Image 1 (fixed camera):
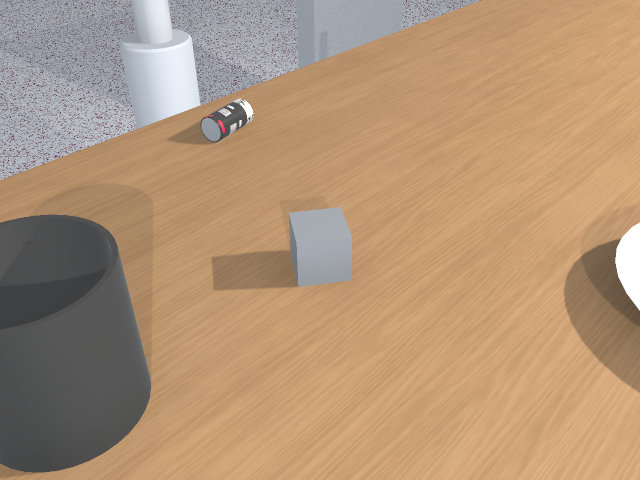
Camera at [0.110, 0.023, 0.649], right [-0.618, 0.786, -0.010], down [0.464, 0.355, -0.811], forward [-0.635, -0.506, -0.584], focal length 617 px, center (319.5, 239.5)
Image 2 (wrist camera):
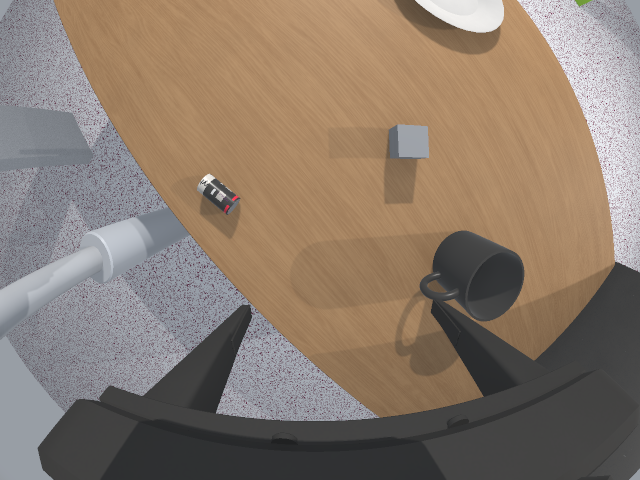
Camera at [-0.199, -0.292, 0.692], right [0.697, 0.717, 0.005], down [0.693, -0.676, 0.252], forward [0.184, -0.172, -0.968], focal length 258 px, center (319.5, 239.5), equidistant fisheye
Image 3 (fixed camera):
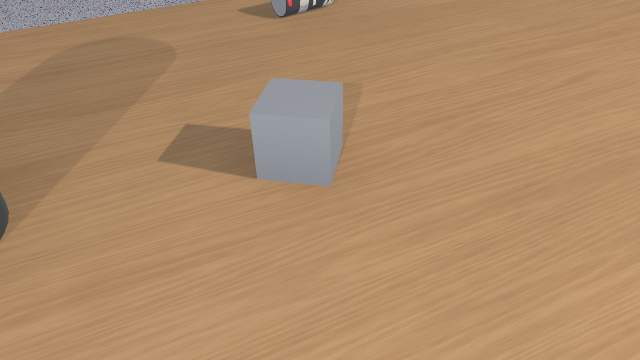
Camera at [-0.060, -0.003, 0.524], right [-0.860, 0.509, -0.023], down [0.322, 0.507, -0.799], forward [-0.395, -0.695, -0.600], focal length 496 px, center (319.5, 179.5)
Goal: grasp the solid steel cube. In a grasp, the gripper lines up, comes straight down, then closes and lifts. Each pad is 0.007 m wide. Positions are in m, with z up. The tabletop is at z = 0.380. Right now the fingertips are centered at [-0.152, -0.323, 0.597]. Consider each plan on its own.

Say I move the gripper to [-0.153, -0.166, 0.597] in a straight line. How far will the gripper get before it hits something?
All the way

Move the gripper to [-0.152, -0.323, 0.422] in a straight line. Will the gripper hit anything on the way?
No

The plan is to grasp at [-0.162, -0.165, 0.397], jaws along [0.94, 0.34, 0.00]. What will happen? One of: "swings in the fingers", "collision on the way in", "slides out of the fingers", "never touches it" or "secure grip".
slides out of the fingers

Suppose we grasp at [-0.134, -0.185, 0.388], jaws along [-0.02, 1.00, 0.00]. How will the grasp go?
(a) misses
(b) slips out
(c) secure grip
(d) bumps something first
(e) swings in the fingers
b

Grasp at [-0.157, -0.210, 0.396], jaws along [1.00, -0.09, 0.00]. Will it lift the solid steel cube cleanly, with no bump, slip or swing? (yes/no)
no

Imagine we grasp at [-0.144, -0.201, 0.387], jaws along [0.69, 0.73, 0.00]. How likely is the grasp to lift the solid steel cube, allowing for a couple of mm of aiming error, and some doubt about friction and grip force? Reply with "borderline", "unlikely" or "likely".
likely

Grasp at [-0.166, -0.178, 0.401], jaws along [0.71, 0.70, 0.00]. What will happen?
It's held firmly, and lifts cleanly.

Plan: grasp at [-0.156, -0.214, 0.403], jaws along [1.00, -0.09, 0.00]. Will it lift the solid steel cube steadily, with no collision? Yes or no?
No

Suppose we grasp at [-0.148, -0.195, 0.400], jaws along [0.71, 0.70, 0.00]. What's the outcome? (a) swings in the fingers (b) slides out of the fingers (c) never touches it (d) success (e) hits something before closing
d

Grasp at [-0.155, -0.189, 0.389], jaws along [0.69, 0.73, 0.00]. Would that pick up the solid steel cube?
Yes

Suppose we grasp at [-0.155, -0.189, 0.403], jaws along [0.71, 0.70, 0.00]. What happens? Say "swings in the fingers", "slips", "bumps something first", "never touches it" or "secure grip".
secure grip

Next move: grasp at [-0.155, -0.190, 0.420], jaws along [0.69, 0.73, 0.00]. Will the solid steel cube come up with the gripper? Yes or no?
No

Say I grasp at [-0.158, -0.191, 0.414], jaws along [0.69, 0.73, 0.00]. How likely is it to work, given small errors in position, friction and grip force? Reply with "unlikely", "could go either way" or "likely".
could go either way

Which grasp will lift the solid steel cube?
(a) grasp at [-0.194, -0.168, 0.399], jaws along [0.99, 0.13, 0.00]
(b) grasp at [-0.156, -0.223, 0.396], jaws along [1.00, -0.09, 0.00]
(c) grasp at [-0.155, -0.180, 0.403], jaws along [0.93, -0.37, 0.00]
(c)
